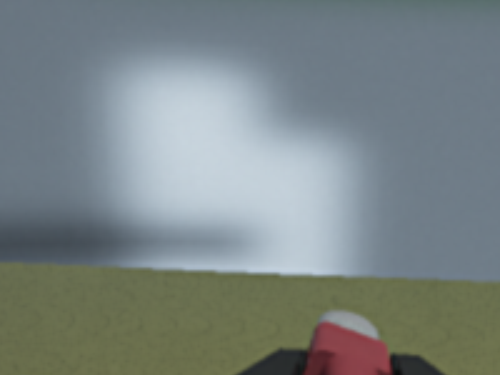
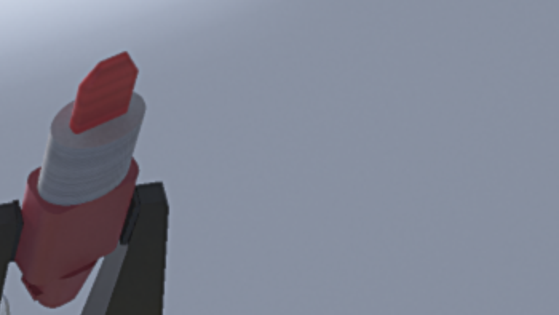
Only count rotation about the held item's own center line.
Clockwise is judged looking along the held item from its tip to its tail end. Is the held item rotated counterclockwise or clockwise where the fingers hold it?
Counterclockwise
